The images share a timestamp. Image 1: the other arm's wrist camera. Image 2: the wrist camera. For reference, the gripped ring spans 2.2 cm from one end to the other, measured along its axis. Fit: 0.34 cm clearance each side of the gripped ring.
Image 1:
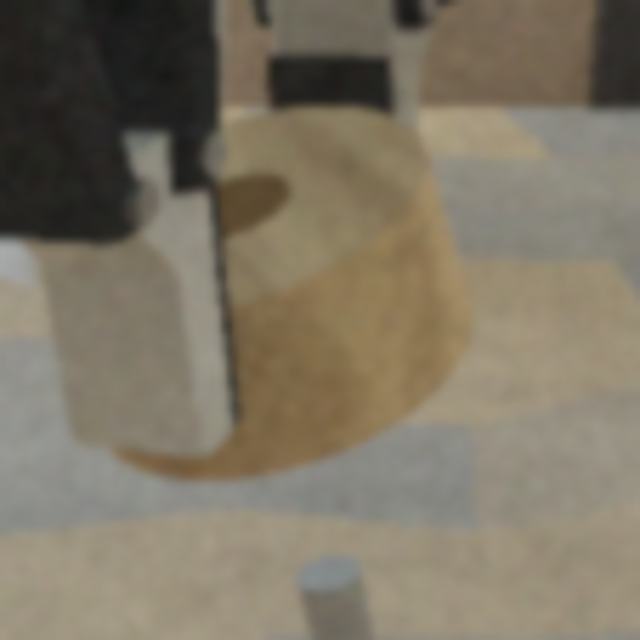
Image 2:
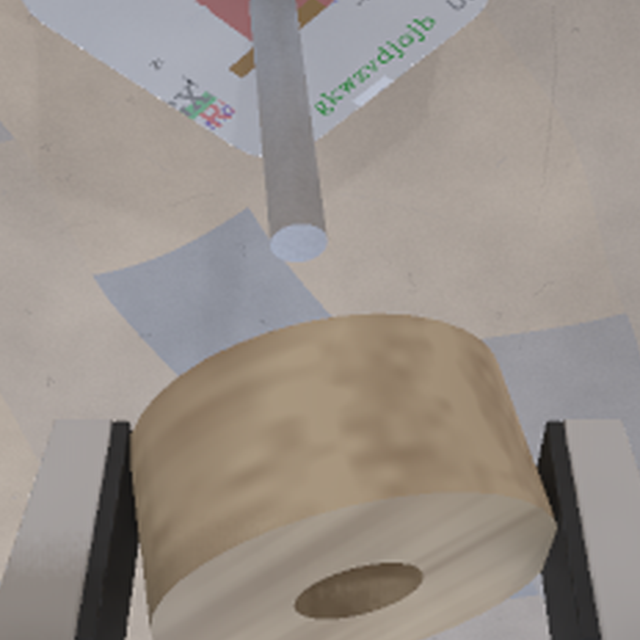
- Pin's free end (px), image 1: (328, 572)
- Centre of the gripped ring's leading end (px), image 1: (282, 363)
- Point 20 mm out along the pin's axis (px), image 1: (298, 432)
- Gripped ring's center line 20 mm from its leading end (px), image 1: (233, 219)
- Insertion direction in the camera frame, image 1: [0.12, 0.87, 0.48]
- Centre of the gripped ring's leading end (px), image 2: (319, 422)
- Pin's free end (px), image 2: (299, 243)
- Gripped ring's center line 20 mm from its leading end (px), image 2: (356, 577)
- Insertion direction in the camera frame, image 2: [-0.11, -0.73, 0.68]
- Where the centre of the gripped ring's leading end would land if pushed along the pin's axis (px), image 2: (299, 244)
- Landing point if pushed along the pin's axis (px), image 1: (326, 572)
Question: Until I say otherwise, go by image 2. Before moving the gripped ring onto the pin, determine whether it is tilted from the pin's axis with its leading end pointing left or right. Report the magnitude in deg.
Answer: Left, 6°
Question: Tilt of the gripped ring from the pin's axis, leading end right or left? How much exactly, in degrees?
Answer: Left, 6°
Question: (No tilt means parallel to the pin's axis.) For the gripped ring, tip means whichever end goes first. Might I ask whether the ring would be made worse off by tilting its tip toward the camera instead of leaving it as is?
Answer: Yes
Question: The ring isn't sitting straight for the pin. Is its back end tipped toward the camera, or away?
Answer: Away
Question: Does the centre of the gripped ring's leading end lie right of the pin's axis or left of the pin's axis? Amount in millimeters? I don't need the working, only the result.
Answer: 0 mm
